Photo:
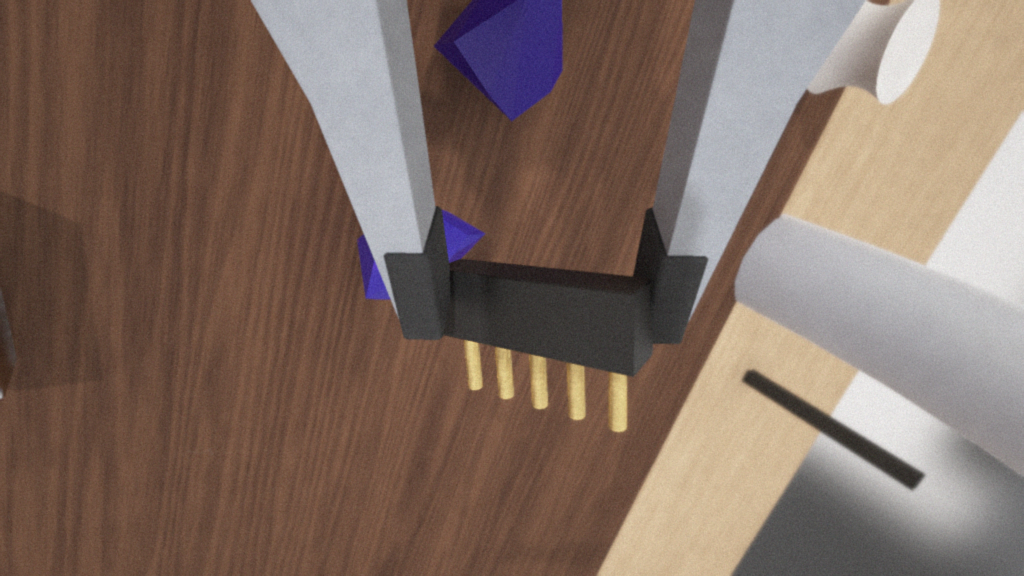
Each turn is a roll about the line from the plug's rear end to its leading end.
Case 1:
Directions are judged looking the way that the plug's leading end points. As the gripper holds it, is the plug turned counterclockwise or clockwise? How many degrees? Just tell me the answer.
Clockwise, 31 degrees
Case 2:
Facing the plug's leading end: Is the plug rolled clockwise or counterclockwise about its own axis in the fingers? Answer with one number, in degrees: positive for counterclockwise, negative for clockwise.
31
